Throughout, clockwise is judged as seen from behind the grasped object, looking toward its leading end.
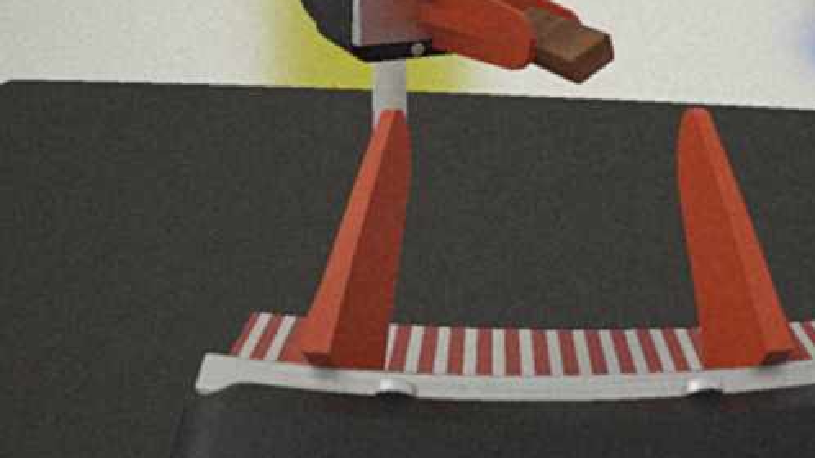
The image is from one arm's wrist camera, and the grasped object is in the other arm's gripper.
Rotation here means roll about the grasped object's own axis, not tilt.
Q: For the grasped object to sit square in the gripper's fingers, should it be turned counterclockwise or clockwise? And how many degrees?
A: Counterclockwise, 27 degrees
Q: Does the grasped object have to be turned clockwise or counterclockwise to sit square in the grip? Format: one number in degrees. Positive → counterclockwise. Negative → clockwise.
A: 27
